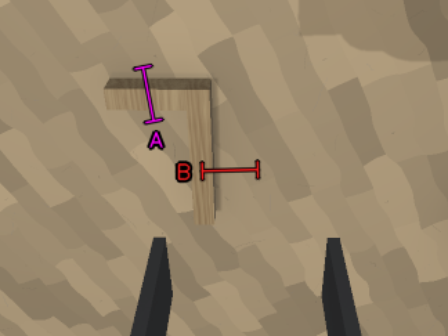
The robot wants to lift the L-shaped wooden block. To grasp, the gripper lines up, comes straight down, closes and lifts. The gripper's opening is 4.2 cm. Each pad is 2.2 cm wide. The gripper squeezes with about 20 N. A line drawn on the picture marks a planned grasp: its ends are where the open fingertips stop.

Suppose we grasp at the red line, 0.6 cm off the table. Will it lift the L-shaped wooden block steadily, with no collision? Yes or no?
No
